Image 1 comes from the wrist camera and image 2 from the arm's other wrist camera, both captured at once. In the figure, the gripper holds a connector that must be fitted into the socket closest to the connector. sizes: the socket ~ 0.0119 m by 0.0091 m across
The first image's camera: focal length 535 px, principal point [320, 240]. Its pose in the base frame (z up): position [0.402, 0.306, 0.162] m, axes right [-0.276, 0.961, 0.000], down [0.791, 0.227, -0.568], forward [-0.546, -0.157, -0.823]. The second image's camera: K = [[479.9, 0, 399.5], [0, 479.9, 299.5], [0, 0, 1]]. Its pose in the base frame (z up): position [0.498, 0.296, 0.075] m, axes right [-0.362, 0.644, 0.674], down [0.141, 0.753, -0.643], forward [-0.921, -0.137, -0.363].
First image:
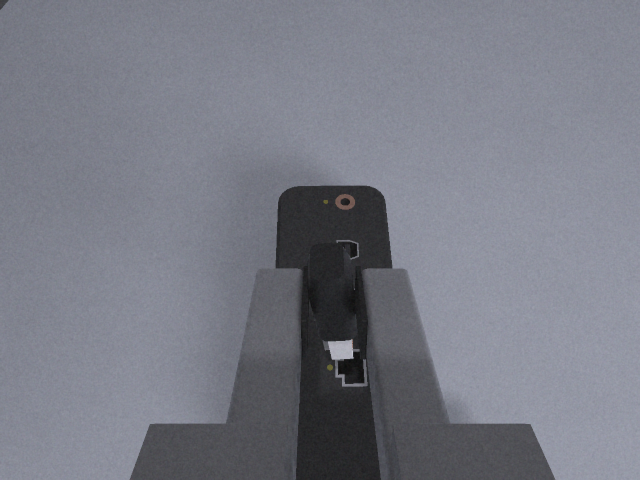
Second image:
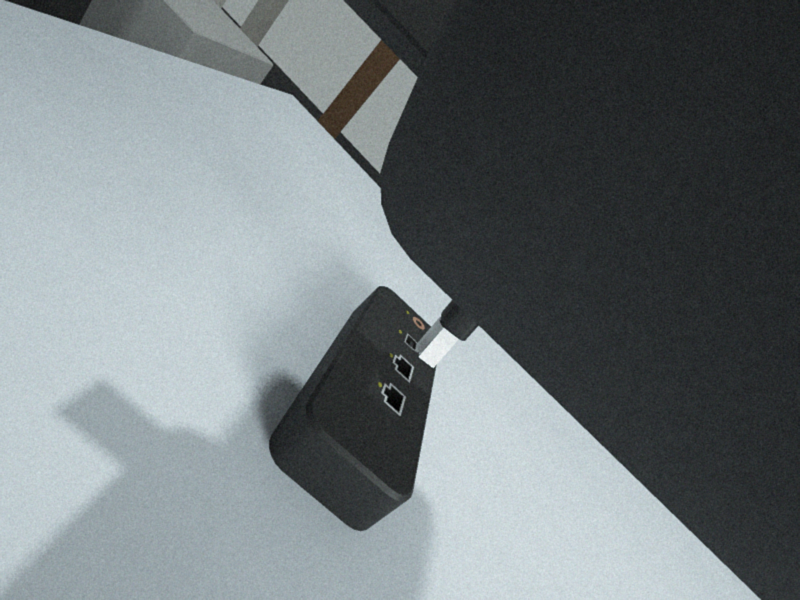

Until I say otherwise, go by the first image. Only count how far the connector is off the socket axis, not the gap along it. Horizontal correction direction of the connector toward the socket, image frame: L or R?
R
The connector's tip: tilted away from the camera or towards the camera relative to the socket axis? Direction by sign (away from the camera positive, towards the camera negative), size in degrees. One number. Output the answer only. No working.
-3
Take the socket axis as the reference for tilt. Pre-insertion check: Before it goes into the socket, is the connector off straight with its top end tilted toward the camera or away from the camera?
Its top end is tilted 3° away from the camera.
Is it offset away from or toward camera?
Toward
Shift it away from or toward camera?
Away
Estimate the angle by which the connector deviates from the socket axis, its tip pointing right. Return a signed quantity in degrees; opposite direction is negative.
+7
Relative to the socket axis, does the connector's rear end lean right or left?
Left
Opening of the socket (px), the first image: [353, 367]
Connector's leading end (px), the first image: [342, 342]
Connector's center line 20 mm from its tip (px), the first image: [336, 310]
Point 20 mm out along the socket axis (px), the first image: [357, 344]
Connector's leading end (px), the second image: [427, 356]
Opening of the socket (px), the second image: [395, 399]
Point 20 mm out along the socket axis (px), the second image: [430, 368]
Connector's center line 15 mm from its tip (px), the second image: [452, 327]
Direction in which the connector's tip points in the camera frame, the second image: [-0.59, 0.74, 0.32]
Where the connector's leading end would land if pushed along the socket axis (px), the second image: [385, 391]
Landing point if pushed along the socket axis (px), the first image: [340, 369]
